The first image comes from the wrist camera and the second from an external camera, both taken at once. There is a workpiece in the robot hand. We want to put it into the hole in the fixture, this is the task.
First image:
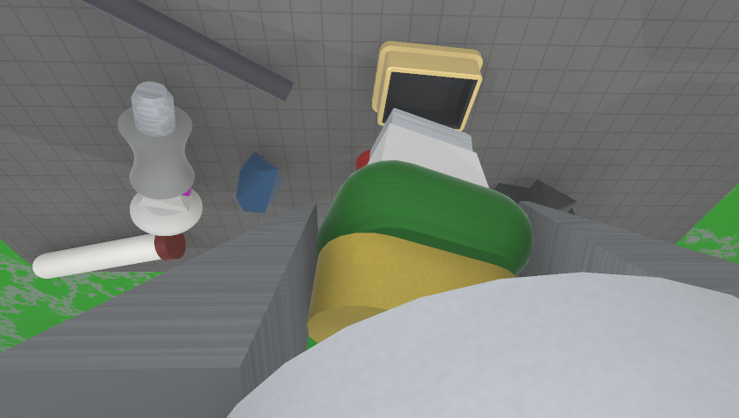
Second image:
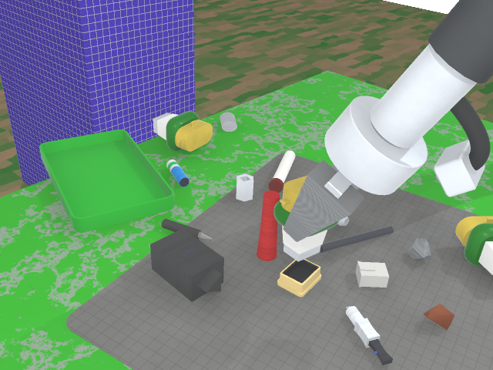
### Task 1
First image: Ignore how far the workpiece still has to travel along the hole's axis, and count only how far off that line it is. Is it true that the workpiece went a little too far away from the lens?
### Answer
Yes

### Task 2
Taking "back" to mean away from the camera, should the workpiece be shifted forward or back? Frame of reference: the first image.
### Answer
forward

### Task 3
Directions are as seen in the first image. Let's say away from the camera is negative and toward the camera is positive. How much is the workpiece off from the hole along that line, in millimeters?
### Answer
-2 mm

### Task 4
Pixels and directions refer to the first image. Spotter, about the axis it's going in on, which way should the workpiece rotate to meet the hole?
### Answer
Counterclockwise

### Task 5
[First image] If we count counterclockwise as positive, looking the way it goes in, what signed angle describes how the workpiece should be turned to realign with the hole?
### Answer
14°

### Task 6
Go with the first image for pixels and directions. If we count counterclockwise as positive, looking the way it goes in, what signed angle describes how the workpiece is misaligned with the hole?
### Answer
-14°

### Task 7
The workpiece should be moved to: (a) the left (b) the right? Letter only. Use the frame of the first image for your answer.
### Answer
b

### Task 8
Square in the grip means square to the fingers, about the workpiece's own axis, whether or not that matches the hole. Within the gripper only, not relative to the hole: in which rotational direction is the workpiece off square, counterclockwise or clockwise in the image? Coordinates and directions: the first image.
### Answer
Clockwise

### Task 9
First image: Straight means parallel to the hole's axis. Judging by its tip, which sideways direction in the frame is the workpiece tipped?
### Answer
Right

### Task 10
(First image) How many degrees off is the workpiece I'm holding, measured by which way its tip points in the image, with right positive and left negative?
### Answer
5°

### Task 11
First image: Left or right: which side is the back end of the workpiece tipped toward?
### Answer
Left
